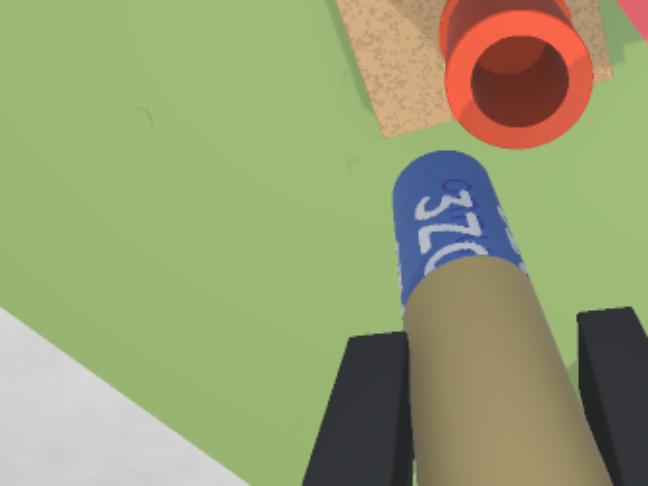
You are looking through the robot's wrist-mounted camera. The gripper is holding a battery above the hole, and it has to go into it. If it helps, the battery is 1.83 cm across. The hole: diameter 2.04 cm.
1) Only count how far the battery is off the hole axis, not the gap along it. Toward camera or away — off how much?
13.3 mm away from the camera.

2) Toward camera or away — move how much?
13.3 mm toward the camera.

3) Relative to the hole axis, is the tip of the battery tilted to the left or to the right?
left

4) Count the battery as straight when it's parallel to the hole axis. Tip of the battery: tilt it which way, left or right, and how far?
8.0° to the right

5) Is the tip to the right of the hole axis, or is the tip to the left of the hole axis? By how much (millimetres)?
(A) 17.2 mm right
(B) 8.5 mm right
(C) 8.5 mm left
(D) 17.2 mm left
D

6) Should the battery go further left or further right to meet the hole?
right

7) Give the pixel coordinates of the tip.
(442, 194)

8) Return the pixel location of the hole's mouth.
(520, 82)

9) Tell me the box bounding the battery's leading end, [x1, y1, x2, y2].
[392, 149, 490, 237]

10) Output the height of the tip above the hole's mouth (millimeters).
18.2 mm

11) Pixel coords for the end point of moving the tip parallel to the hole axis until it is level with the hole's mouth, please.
(444, 149)

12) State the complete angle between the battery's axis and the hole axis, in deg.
8.0°
